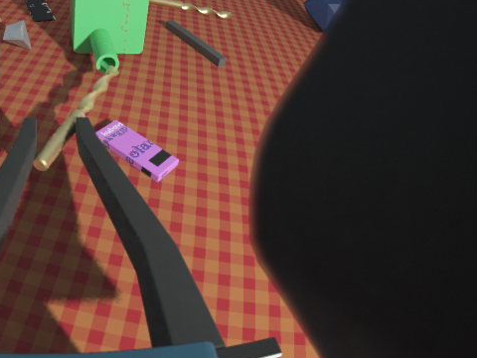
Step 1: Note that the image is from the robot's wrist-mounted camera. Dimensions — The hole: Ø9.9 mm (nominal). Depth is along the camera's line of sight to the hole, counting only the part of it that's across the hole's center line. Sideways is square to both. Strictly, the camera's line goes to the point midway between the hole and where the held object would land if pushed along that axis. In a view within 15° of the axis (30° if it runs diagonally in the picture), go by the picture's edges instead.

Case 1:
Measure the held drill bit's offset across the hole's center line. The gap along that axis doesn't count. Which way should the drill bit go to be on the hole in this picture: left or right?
left

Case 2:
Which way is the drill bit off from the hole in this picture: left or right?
right

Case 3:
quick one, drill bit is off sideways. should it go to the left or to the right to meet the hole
to the left

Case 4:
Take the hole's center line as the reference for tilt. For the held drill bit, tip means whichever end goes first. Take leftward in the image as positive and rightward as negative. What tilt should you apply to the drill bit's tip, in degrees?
28°

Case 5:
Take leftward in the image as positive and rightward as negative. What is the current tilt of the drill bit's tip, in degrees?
-28°
